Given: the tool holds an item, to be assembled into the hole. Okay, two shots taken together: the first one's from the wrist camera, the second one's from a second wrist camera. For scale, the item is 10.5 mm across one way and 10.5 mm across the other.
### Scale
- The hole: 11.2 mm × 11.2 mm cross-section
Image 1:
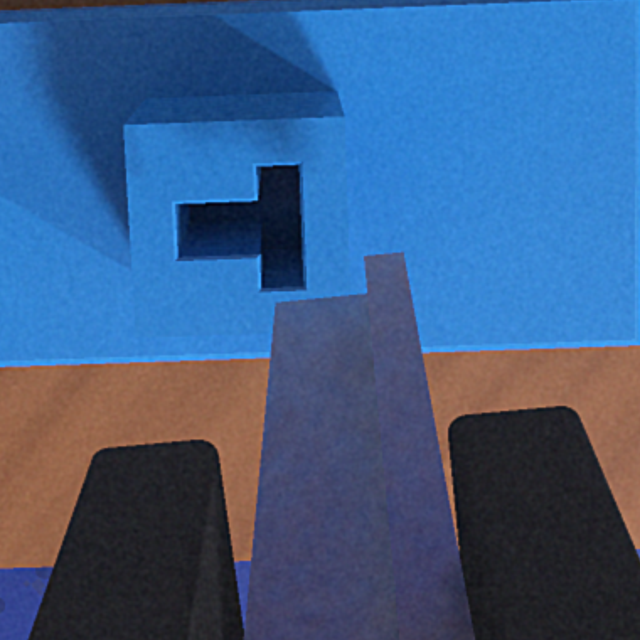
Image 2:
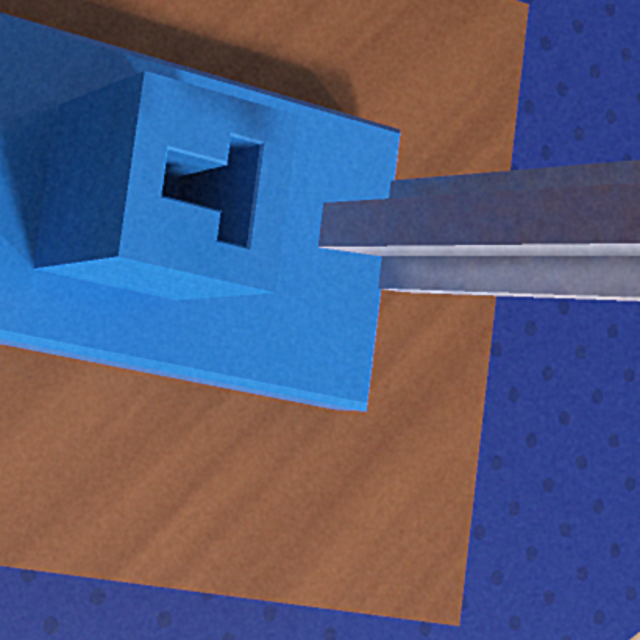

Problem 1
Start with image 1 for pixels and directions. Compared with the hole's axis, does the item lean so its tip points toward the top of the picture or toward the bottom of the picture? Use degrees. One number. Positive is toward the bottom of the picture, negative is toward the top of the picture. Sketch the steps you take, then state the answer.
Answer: Tip at [344, 320]
30 mm back along its center line: [352, 519]
If it were straight, that would be at [365, 477]
The difference has a component of 42.6 px toward the bottom of the picture
At about 16.51 px/mm, that's 42.6 / 16.51 = 2.6 mm
Its rear end leans asin(2.6 / 30) = 5° that way, so its tip points toward the top of the picture
Answer: -5
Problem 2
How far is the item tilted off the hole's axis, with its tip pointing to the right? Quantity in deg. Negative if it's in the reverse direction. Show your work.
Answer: Tip at [344, 320]
30 mm back along its center line: [352, 519]
If it were straight, that would be at [365, 477]
The difference has a component of 12.5 px to the left
At about 17.5 px/mm, that's 12.5 / 17.5 = 0.7 mm
Its rear end leans asin(0.7 / 30) = 1° that way, so its tip points to the right
Answer: 1
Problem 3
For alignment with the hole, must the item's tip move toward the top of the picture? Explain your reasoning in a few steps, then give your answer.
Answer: Tip at [344, 320], hole at [238, 229]
Gap along the axis ≈ 13.3 mm
Pushed straight in, it lands at [337, 276]
Its miss has a component of 46.9 px toward the bottom of the picture
Scale that way ≈ 10.87 px/mm
Offset = 46.9 / 10.87 = 4.3 mm
Answer: Yes
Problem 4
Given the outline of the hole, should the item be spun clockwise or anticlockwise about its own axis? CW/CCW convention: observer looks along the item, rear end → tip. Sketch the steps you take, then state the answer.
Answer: Across its tip, its midline runs from [278, 327] to [409, 314]
Matched to the hole, that would run from [278, 322] to [410, 319]
So it's rolled about 4° anticlockwise
Answer: Clockwise
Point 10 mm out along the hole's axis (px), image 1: [234, 257]
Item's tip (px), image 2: [366, 231]
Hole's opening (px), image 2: [211, 183]
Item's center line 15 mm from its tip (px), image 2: [491, 228]
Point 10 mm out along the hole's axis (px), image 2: [275, 169]
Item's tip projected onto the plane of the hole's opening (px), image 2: [273, 243]
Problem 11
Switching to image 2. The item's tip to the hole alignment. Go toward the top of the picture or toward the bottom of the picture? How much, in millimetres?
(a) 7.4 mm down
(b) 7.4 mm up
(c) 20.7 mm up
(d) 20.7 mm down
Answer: b
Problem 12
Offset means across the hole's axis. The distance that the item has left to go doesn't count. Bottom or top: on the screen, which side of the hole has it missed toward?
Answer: bottom
